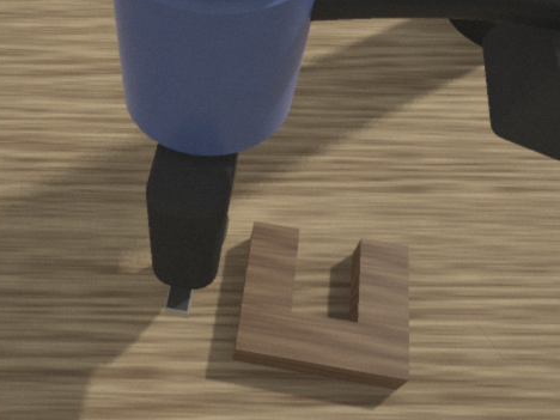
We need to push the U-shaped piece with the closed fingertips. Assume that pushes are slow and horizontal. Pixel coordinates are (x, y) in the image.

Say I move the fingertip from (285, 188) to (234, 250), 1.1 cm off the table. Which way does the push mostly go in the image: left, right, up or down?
down

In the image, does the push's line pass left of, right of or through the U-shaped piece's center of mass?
Left of it

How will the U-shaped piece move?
It slides, and turns counterclockwise by about 20° (seen from above).
